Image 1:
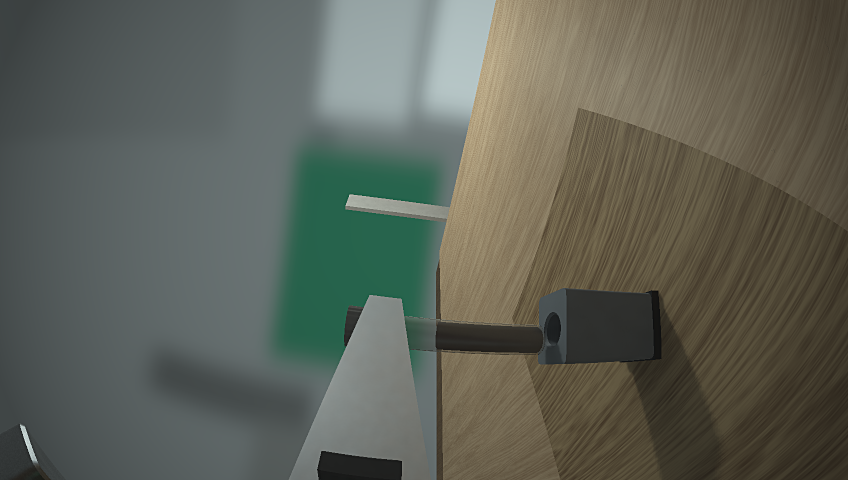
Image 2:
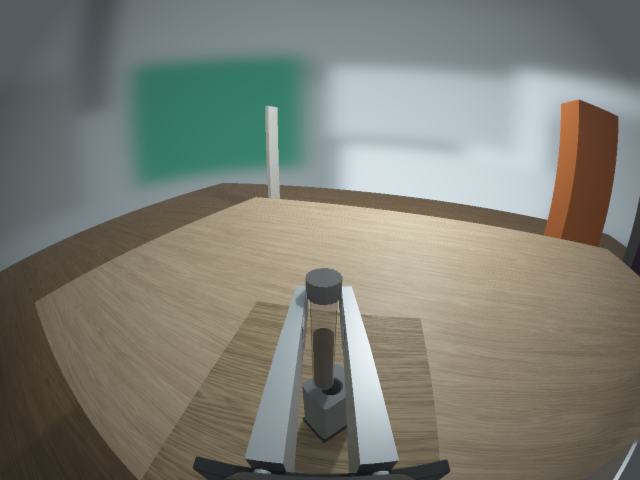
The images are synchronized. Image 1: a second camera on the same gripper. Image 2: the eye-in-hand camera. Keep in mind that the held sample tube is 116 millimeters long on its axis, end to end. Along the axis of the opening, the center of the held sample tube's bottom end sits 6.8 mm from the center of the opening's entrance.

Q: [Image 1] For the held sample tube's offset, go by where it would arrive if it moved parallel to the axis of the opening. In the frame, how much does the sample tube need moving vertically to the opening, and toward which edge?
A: 6 mm, toward the top edge
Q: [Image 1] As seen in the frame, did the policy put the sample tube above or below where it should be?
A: Below
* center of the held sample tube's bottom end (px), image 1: (539, 340)
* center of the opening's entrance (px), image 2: (331, 386)
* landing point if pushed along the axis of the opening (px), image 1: (548, 340)
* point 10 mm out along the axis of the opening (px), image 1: (537, 329)
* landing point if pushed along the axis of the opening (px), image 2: (323, 386)
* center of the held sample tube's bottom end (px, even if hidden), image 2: (323, 382)
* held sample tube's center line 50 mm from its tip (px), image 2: (323, 347)
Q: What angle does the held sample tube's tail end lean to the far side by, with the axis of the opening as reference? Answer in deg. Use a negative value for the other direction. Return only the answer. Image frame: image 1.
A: -1
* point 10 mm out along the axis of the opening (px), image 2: (331, 380)
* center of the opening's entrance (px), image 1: (551, 330)
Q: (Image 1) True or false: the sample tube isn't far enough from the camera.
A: False
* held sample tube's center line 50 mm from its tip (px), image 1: (461, 337)
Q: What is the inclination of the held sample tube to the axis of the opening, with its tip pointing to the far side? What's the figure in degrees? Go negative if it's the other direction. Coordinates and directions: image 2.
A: 1
